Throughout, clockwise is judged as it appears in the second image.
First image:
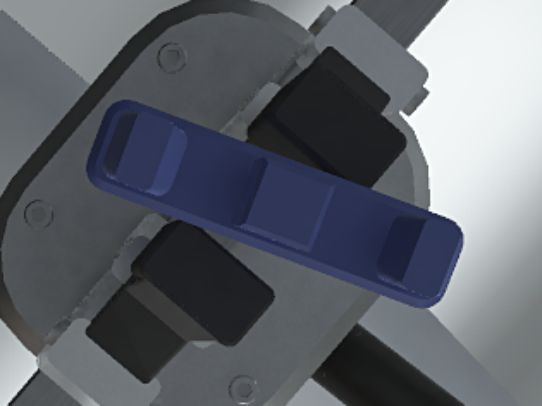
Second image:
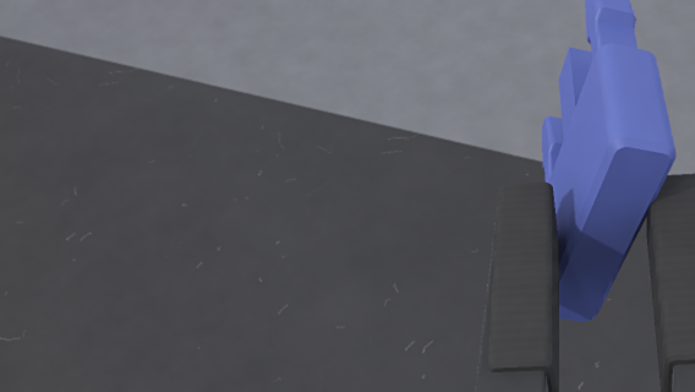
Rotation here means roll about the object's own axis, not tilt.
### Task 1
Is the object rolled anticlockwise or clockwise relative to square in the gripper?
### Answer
Clockwise
